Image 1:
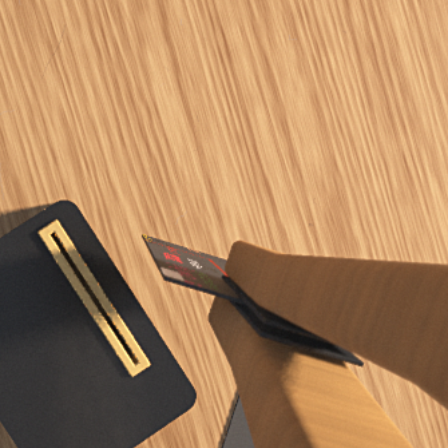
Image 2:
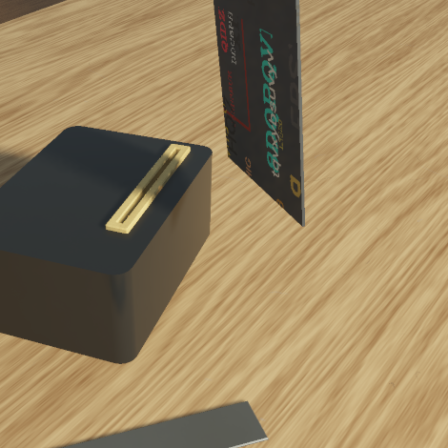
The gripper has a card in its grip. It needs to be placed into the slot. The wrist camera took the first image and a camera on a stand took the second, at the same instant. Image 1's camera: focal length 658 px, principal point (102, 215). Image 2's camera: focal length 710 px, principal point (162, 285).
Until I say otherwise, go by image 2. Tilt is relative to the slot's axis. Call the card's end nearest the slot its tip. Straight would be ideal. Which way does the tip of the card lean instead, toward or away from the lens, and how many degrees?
Toward the lens, 2°
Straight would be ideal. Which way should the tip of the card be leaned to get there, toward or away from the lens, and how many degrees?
Away from the lens, 2°
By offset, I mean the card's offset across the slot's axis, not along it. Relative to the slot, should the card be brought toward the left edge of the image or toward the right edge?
It should be brought toward the left edge.
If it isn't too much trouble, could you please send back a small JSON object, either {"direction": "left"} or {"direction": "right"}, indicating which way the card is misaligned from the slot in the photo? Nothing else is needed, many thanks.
{"direction": "right"}
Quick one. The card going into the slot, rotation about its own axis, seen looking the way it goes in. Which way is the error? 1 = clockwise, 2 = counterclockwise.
2
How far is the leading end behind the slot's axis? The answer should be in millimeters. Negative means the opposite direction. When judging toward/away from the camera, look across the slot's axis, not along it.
-22.5
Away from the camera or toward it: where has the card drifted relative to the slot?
Toward it
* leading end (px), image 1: (217, 258)
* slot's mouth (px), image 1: (94, 299)
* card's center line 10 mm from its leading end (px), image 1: (223, 262)
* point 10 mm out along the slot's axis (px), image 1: (97, 302)
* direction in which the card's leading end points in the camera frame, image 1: [0.00, -0.07, 1.00]
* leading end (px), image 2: (262, 188)
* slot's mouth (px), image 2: (151, 182)
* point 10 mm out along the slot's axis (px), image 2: (150, 156)
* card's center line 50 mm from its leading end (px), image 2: (252, 28)
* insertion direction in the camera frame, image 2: [0.02, 0.79, 0.62]
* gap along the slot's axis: 11.1 mm
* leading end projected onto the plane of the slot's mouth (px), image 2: (260, 218)
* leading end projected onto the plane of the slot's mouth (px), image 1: (209, 256)
